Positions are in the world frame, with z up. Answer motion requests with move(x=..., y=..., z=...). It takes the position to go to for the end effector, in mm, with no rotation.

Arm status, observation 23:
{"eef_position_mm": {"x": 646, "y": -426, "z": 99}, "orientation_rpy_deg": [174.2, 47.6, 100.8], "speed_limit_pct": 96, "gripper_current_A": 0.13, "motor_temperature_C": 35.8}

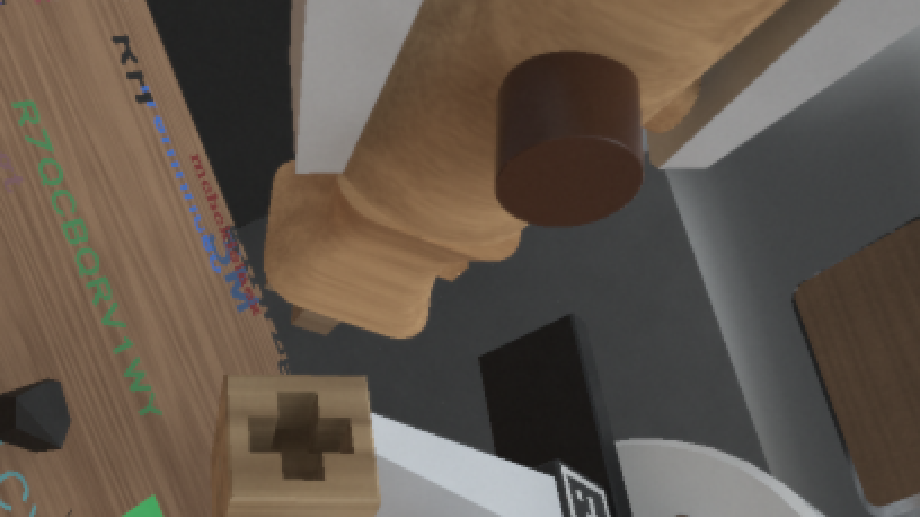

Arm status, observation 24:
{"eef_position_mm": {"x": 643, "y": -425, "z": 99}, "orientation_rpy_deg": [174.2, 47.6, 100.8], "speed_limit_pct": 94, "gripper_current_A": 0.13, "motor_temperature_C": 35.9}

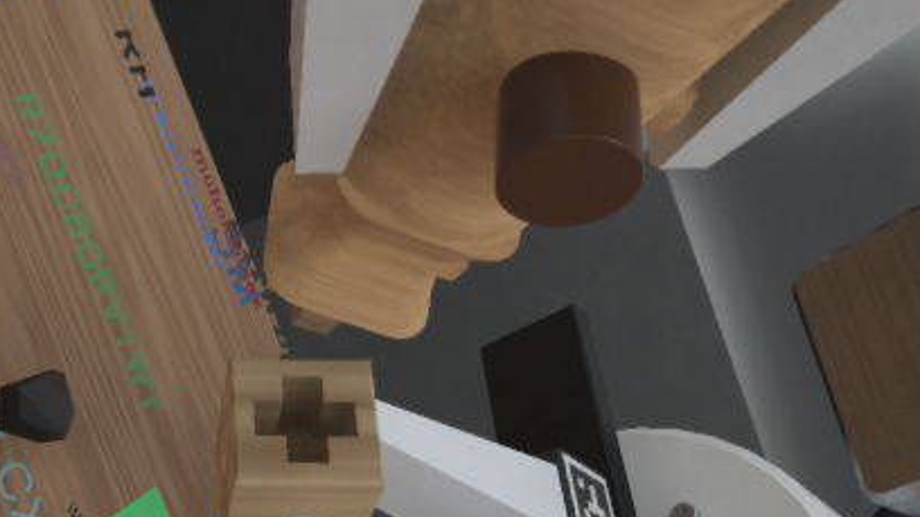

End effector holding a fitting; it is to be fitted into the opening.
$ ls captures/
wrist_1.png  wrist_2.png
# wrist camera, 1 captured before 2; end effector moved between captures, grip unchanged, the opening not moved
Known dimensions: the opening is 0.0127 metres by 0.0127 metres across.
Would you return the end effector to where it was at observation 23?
move(x=646, y=-426, z=99)

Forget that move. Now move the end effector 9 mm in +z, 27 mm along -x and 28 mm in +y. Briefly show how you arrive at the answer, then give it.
Now at {"x": 643, "y": -425, "z": 99}
Move by {"x": -27, "y": 28, "z": 9}
x: 643 - 27 = 616
y: -425 + 28 = -397
z: 99 + 9 = 108
Final answer: move(x=616, y=-397, z=108)
